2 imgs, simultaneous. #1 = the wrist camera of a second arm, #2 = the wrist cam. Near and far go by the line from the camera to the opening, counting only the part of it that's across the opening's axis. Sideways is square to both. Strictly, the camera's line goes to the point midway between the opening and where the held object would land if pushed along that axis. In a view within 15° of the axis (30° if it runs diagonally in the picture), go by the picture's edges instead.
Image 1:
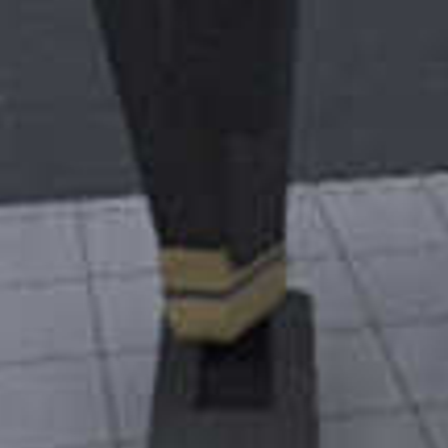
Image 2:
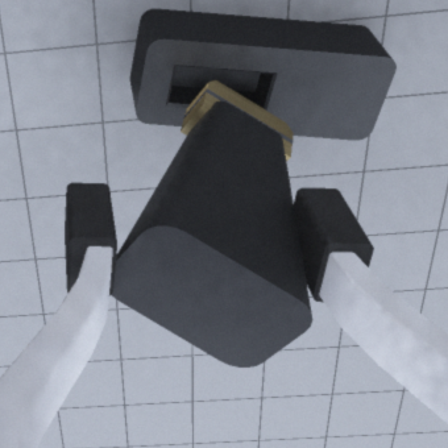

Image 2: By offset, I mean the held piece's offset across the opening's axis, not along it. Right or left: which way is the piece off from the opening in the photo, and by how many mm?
Right, 2.4 mm

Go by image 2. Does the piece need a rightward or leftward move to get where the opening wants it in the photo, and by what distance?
Leftward, 2.4 mm

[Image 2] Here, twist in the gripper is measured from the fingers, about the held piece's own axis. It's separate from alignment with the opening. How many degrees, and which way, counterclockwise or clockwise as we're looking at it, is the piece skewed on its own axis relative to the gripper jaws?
25 degrees clockwise

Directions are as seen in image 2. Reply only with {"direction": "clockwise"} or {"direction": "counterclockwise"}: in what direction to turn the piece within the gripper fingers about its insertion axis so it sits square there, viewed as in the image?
{"direction": "counterclockwise"}

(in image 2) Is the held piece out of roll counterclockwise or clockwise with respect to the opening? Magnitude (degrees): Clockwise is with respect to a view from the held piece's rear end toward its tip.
Clockwise, 22°

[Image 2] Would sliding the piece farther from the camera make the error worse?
Yes

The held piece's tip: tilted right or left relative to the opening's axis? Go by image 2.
Right
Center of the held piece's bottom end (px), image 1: (231, 316)
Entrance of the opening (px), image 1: (233, 358)
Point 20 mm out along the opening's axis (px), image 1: (234, 242)
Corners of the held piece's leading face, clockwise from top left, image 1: (178, 337), (233, 295), (281, 297), (230, 340)
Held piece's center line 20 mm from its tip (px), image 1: (218, 177)
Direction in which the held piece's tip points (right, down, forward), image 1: [0.05, 0.95, 0.30]
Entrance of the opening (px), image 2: (220, 89)
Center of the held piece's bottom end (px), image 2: (240, 112)
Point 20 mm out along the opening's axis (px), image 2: (237, 135)
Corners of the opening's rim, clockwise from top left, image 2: (176, 67), (274, 75), (263, 111), (168, 104)
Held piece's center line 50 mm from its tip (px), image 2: (210, 266)
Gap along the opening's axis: 9.5 mm
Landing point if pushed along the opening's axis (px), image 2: (232, 91)
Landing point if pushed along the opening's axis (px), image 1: (231, 370)

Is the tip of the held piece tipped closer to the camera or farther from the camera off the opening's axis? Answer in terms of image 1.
Closer

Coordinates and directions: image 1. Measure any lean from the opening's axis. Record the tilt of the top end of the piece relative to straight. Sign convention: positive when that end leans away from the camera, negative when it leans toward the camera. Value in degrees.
17°
